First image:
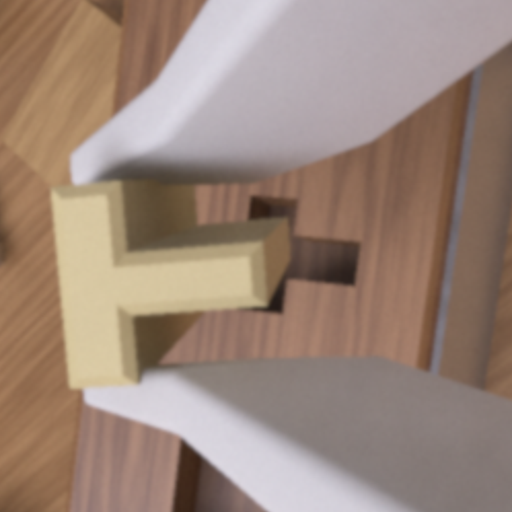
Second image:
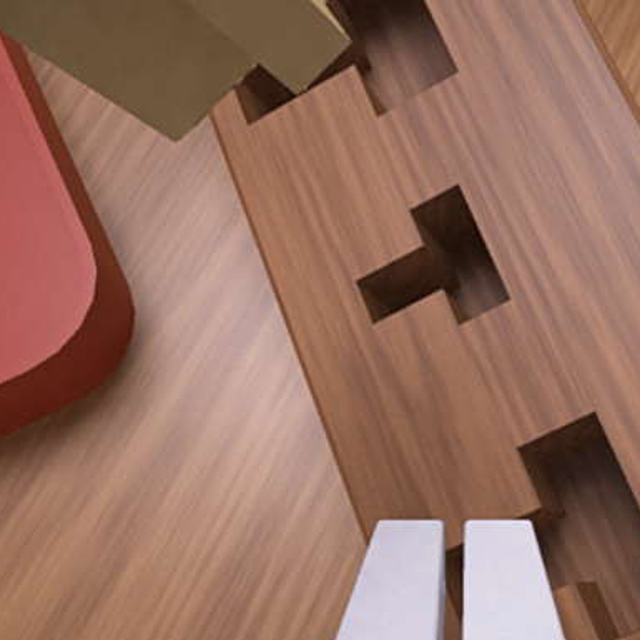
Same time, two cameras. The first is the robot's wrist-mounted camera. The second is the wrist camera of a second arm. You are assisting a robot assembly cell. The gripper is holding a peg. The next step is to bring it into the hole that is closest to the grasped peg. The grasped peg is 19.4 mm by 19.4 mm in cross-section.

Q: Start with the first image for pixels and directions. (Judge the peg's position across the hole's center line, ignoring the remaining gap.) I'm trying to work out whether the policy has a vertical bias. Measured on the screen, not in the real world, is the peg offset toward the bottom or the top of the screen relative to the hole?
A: Bottom
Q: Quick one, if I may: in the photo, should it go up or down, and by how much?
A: Up, 1 mm
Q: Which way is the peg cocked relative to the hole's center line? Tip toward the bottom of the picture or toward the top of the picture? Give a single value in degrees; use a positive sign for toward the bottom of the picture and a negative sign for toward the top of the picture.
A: -7
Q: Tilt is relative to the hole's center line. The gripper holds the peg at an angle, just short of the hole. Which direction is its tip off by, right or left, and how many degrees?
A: Left, 8 degrees
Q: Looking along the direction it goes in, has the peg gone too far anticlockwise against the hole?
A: Yes
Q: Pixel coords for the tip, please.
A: [220, 243]
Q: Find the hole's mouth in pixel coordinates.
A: [299, 258]
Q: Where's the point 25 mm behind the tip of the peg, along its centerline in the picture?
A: [202, 255]
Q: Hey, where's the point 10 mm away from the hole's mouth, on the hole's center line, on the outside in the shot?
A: [290, 255]
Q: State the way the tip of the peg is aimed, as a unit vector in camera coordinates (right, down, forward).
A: [0.21, -0.17, 0.96]
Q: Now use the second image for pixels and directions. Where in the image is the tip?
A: [242, 61]
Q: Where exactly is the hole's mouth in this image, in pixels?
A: [423, 271]
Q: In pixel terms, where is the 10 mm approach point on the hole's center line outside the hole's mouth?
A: [400, 249]
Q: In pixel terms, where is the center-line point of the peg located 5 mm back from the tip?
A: [206, 30]
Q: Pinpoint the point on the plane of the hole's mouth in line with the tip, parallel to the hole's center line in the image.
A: [432, 261]
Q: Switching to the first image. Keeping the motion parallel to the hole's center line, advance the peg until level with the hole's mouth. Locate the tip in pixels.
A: [288, 261]
